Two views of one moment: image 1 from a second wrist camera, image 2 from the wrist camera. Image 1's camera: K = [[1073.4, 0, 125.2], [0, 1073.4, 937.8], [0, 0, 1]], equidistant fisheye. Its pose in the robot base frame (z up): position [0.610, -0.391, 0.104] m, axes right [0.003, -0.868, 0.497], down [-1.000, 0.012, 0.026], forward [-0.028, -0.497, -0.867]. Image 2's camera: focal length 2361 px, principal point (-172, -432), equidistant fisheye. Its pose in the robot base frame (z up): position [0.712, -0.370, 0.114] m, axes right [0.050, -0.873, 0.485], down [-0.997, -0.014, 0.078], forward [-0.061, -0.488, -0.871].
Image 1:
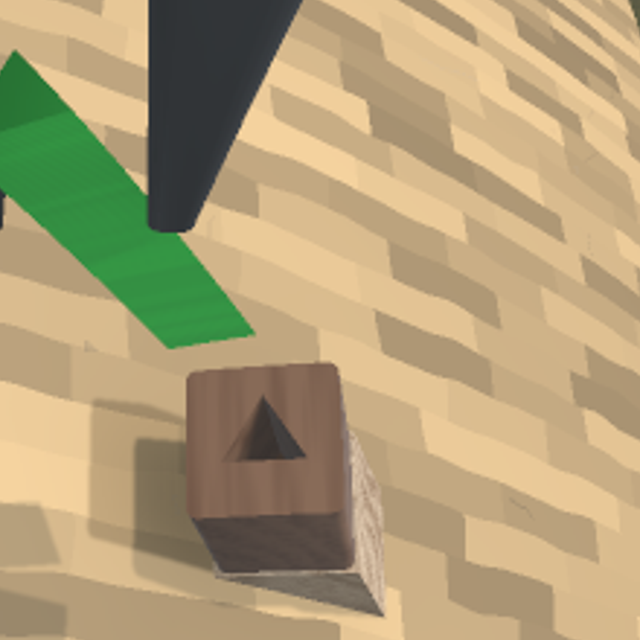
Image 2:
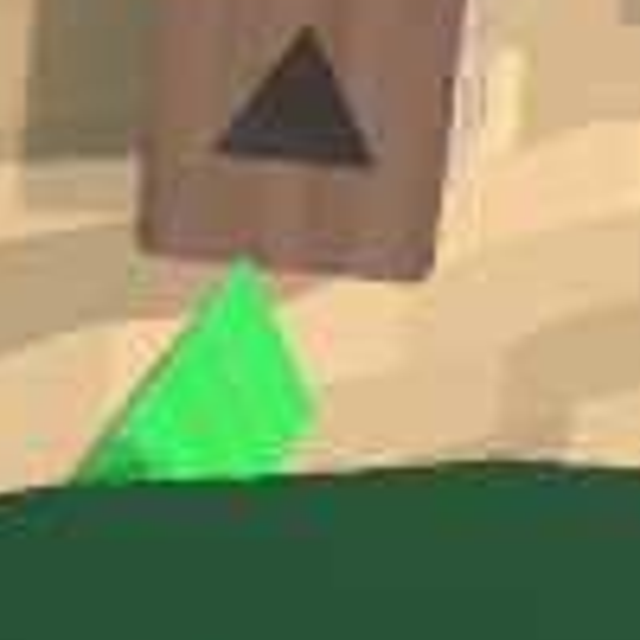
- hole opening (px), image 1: (263, 438)
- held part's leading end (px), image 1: (211, 319)
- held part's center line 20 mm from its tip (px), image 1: (126, 221)
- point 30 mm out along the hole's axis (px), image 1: (222, 317)
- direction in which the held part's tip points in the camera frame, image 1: [0.41, -0.09, 0.91]
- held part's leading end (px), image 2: (234, 346)
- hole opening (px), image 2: (298, 115)
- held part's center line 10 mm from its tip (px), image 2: (177, 429)
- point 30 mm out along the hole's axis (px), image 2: (255, 262)
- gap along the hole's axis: 35 mm
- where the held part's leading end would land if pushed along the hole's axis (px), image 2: (290, 159)
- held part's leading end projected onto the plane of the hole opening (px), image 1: (262, 459)

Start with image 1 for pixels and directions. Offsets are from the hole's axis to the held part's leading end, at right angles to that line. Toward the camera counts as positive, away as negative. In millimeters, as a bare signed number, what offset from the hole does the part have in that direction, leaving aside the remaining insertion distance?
3

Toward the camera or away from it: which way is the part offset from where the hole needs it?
Toward

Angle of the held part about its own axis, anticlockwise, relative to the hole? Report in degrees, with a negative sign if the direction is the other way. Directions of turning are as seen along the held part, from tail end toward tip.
0

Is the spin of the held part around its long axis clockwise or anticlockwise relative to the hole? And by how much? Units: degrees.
0 deg

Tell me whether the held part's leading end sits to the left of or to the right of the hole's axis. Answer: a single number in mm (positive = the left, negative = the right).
+1

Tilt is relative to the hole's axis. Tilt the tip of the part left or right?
Left

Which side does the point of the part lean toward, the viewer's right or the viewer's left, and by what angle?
The viewer's right, 10°

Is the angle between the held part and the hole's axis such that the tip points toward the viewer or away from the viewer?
away

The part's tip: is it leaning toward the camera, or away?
away

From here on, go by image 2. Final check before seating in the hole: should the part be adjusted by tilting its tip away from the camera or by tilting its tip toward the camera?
It should be adjusted by tilting its tip 6° away from the camera.

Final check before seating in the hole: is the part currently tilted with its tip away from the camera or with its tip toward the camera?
It is tilted with its tip 6° toward the camera.
